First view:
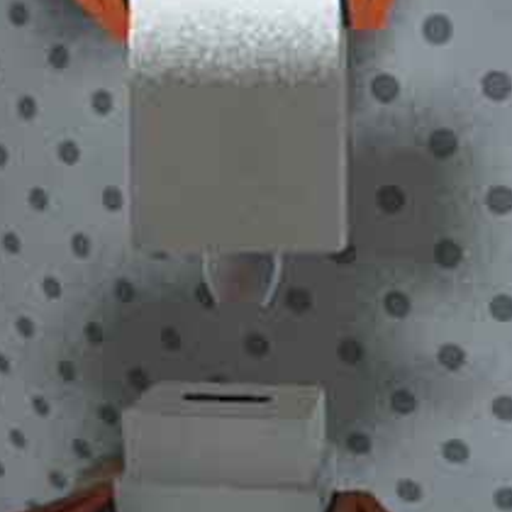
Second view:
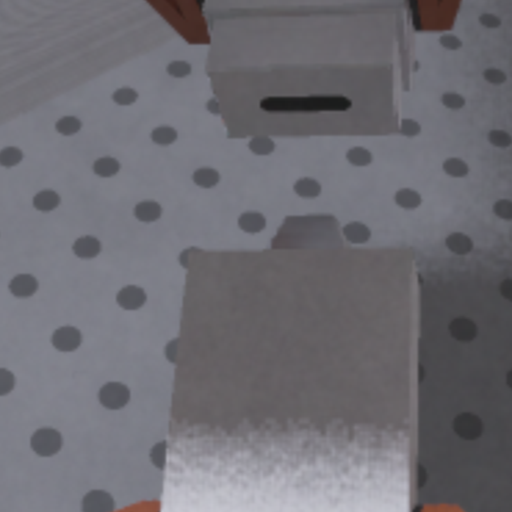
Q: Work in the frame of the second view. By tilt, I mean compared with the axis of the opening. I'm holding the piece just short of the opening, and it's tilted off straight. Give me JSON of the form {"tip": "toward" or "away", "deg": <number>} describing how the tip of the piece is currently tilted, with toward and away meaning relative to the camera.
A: {"tip": "toward", "deg": 2.6}
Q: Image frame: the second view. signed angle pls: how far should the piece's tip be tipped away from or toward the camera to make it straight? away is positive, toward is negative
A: +2.6°
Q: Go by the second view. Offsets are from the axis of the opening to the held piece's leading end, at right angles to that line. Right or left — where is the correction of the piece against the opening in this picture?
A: Left
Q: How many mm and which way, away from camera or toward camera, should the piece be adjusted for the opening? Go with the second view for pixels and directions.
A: 11.5 mm toward the camera.
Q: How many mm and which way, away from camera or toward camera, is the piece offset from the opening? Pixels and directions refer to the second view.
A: 11.5 mm away from the camera.
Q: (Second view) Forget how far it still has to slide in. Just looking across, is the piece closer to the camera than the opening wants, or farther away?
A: farther away
